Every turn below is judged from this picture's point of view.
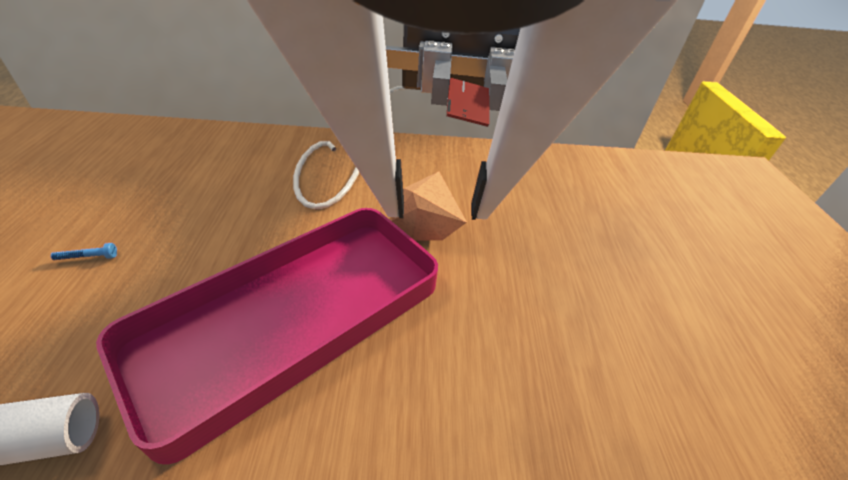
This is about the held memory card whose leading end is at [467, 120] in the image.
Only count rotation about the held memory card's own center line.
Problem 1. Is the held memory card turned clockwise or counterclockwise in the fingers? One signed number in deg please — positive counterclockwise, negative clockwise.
-11

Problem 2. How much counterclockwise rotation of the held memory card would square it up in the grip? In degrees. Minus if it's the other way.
+11
